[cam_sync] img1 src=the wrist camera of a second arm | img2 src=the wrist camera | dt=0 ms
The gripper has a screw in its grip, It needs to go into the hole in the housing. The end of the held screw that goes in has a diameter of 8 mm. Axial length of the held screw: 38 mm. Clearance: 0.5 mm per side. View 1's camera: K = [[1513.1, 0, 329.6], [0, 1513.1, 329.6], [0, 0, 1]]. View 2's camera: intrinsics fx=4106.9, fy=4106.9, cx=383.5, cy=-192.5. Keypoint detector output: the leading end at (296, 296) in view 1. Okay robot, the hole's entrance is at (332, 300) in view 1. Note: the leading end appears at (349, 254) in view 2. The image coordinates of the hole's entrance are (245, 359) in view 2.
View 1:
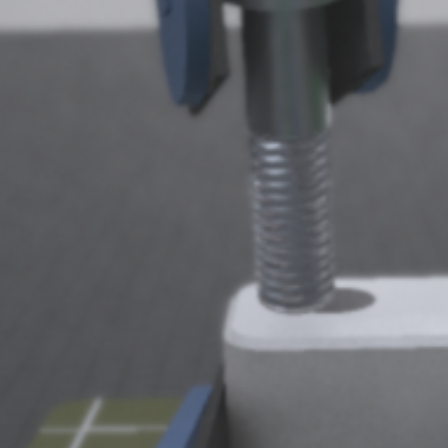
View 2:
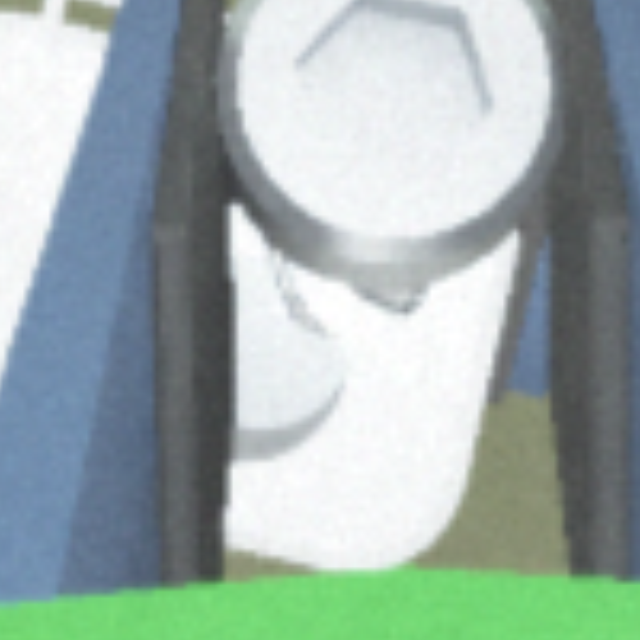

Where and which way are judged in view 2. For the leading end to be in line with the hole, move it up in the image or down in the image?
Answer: down
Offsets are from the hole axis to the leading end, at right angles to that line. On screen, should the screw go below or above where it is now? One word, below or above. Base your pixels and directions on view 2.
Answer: below
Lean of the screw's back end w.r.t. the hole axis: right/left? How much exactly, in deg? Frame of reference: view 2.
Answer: 3° right
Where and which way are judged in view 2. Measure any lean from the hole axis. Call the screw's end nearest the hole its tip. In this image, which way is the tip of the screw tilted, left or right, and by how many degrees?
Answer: Left, 3 degrees
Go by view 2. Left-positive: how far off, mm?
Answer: -5 mm
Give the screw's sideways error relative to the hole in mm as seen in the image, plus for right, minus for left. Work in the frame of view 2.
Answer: +5 mm
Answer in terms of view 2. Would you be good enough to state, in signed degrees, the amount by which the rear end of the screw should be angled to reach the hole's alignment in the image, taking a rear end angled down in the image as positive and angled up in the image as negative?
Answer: +11°
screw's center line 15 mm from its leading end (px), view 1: (289, 155)
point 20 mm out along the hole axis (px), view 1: (327, 105)
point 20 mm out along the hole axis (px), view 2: (228, 387)
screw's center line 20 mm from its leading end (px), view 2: (370, 175)
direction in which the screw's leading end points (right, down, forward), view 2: [-0.05, 0.26, 0.96]
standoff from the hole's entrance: 2 mm
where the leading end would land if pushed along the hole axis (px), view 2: (349, 253)
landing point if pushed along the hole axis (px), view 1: (297, 317)
